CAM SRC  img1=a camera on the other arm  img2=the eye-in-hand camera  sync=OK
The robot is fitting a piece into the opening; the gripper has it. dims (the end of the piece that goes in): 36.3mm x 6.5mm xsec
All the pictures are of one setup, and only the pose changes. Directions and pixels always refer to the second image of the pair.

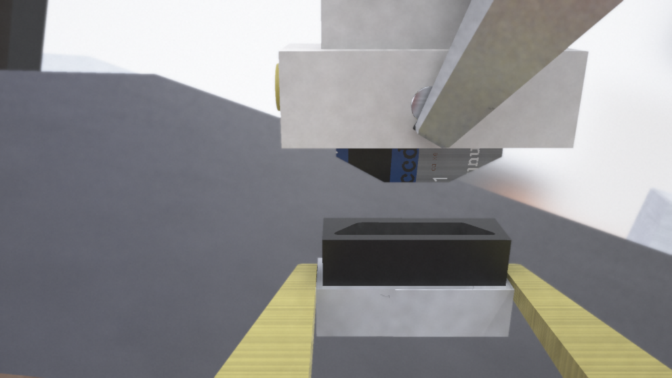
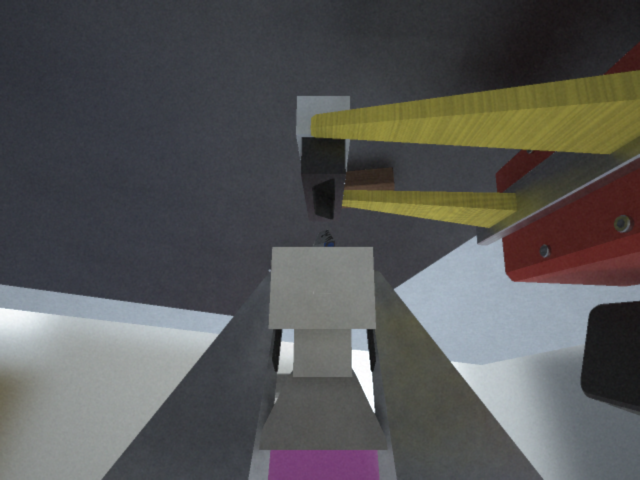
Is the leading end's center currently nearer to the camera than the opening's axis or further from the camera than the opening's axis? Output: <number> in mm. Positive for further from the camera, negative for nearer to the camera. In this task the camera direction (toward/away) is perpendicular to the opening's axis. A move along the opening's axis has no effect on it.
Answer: 0
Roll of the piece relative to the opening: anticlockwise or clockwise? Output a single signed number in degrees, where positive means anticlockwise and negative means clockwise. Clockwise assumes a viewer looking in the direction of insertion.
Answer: 0
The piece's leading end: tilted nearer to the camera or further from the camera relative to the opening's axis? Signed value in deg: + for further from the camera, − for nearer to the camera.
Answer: 0
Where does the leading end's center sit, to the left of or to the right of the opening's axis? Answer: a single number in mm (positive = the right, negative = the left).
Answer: 0

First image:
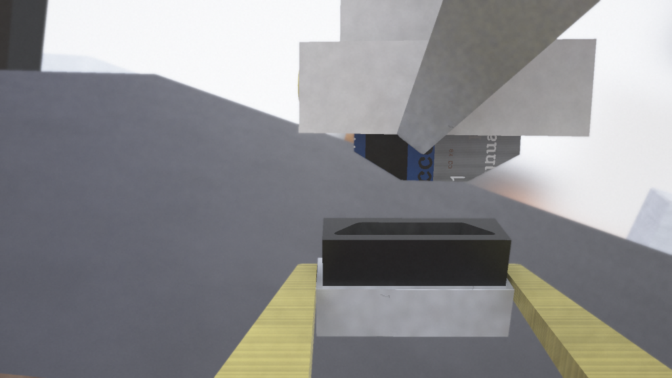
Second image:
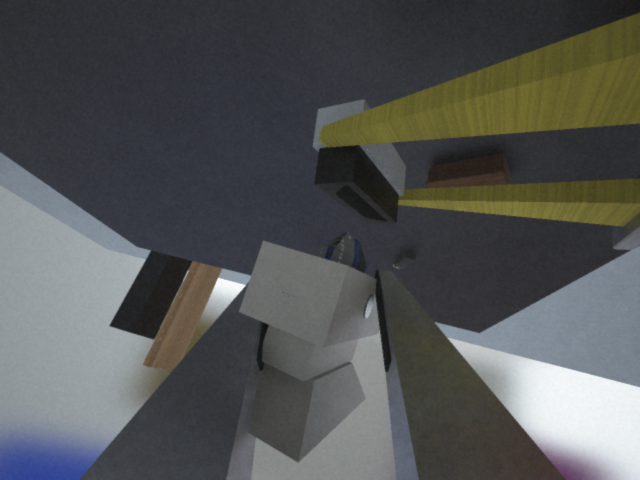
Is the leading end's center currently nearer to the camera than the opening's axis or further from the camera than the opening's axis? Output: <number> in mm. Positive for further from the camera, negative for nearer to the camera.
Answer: -4
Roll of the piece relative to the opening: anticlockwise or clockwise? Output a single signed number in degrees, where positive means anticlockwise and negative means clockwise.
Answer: -8
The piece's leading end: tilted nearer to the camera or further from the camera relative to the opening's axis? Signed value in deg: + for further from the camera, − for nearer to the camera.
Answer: -4
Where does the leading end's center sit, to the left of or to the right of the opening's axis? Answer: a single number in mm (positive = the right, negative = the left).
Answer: -2

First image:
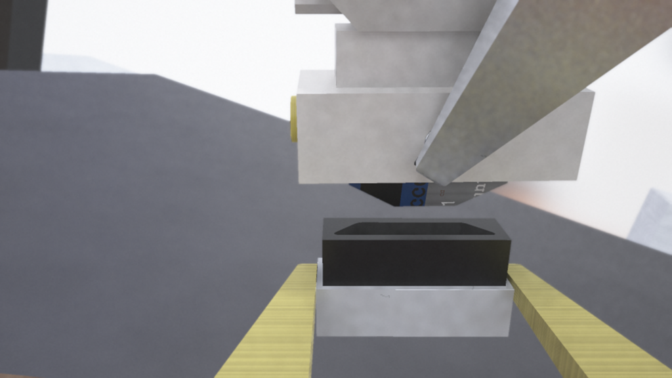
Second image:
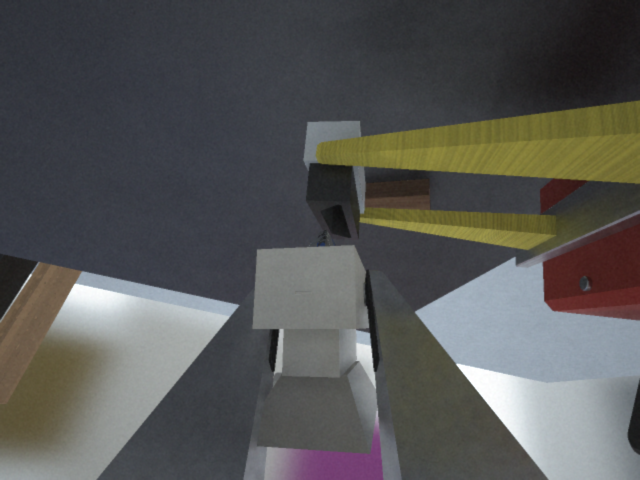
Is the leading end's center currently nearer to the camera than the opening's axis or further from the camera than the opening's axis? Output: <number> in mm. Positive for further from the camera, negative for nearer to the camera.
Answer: -2
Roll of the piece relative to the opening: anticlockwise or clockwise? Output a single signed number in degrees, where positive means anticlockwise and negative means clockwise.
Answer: 2
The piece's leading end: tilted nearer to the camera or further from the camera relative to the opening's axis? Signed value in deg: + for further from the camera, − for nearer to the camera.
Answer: 1
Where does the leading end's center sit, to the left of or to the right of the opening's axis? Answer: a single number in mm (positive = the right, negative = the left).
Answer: -3

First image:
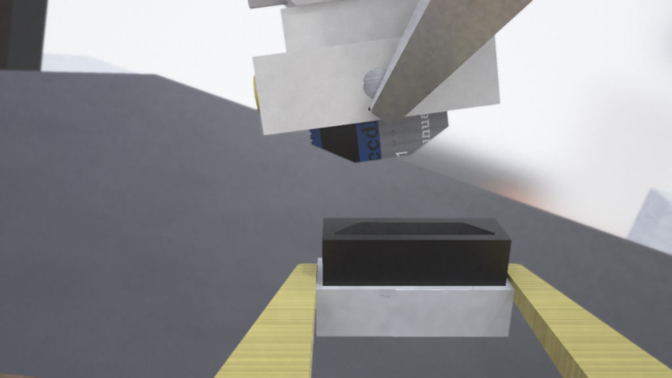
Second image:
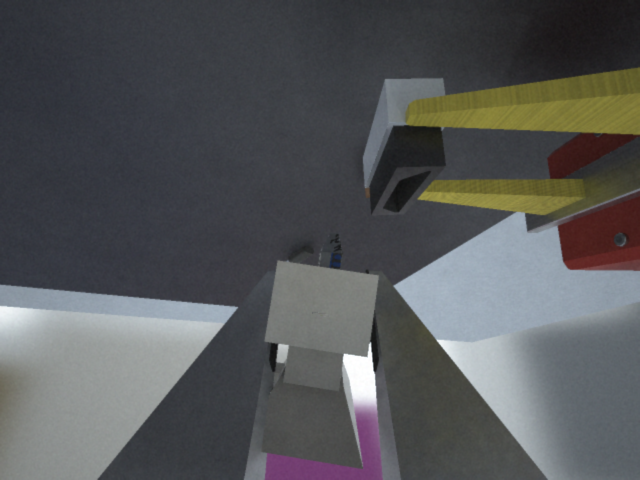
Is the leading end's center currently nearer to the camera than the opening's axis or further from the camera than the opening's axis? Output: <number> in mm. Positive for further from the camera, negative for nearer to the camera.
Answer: 2
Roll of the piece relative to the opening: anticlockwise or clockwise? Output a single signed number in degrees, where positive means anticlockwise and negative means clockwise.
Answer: 2
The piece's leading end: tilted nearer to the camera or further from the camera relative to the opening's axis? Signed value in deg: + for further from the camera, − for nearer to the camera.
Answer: -6
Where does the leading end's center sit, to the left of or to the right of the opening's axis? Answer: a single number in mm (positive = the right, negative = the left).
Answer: -22
